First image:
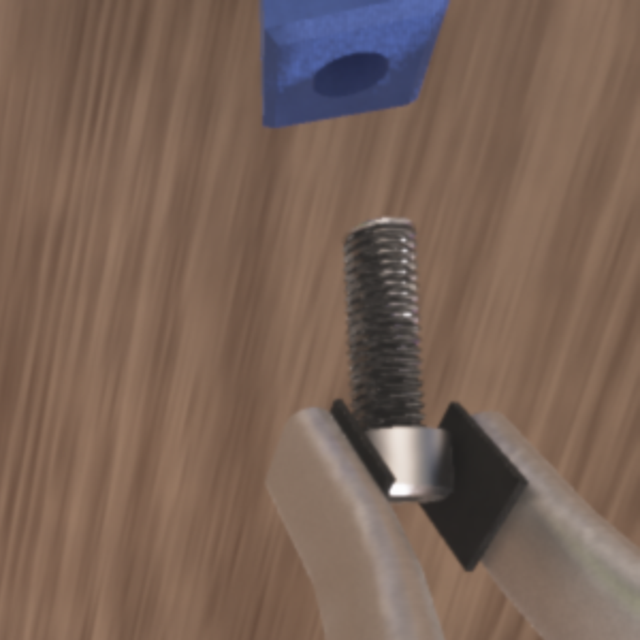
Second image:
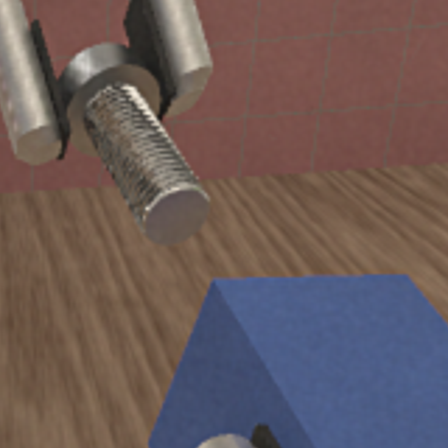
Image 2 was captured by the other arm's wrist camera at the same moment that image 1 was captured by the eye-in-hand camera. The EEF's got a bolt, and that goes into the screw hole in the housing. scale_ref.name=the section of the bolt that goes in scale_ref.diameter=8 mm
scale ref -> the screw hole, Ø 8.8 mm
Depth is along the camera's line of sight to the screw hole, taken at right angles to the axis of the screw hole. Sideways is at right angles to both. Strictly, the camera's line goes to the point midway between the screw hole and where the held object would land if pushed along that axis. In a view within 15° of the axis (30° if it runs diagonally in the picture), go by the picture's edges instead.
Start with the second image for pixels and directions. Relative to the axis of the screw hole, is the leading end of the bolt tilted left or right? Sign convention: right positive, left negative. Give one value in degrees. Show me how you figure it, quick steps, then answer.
Leading end at [176, 217]
30 mm back along its center line: [101, 94]
If it were straight, that would be at [101, 94]
The difference has a component of 0.0 px right
At about 8.33 px/mm, that's 0.0 / 8.33 = 0.0 mm
Its back end leans asin(0.0 / 30) = 0° that way
Final answer: 0
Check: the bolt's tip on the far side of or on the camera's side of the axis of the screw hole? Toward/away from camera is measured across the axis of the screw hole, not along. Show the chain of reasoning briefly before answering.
The second image: leading end at [176, 217], screw hole at [259, 353]
The first image: leading end at [378, 231], screw hole at [349, 75]
Let g be the gap along the axis, d the offset away from the second image's camera, and s the offset to the right in the second image
s ≈ 0.0 mm
In the second image it looks 18.2 mm out along the axis: 0.74 g - 0.67 d = 18.2
In the first image it looks 17.5 mm out along the axis: 0.85 g + 0.35 d - 0.39 s = 17.5
Solving: g = 21.8 mm, d = -3.0 mm
Final answer: camera's side
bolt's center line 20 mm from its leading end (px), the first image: [385, 396]
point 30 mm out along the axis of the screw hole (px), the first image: [359, 306]
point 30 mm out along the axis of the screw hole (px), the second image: [164, 197]
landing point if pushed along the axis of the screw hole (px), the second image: [249, 335]
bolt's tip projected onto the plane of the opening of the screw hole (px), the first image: [370, 60]
